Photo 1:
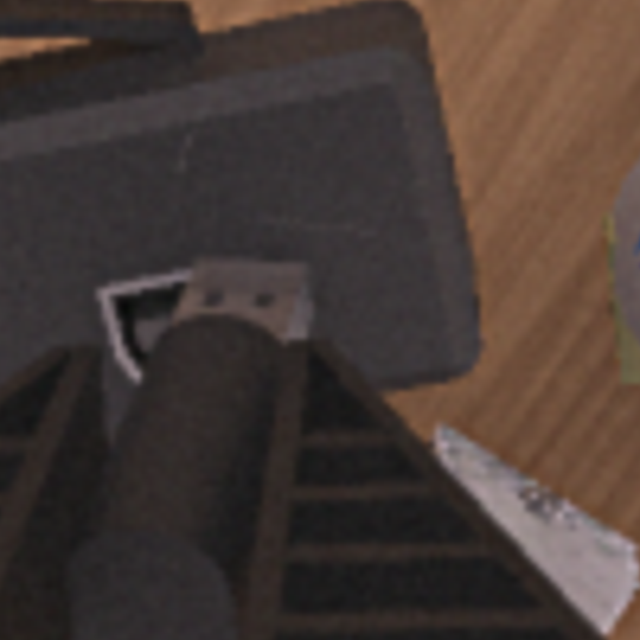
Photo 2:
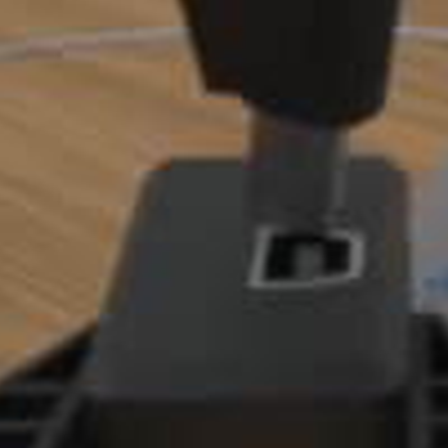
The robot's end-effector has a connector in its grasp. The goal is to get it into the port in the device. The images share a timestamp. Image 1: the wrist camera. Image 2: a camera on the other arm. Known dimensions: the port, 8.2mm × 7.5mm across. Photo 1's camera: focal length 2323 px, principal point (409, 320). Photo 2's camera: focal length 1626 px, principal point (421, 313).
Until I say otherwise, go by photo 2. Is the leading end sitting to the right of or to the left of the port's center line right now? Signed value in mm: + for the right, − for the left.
-0.9
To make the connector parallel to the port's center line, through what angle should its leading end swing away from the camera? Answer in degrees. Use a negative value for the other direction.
-9
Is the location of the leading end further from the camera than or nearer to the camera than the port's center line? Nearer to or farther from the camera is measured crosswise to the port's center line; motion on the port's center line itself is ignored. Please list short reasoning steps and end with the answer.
Photo 2: leading end at (294, 206), port at (308, 256)
Photo 1: leading end at (257, 303), port at (178, 332)
Let g be the gap along the axis, d the offset away from photo 2's camera, and s the offset to the right in photo 2
s ≈ -0.9 mm
In photo 2 it looks 4.5 mm out along the axis: 0.86 g + 0.5 d = 4.5
In photo 1 it looks 4.8 mm across the axis (right is positive): 0.84 d + 0.55 s = 4.8
Solving: g = 1.6 mm, d = 6.3 mm
=> further
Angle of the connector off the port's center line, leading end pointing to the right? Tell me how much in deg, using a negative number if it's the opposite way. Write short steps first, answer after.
Leading end at (294, 206)
10 mm back along its center line: (305, 112)
If it were straight, that would be at (287, 103)
The difference has a component of 16.5 px to the right
At about 11.82 px/mm, that's 16.5 / 11.82 = 1.4 mm
Its rear end leans asin(1.4 / 10) = 8° that way, so its leading end points to the left
=> -8
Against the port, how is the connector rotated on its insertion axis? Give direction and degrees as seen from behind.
Clockwise 10°
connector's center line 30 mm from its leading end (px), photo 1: (172, 555)
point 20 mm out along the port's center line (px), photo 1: (148, 443)
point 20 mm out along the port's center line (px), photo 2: (295, 38)
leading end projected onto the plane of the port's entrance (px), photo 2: (295, 221)
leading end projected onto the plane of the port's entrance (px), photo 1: (258, 296)
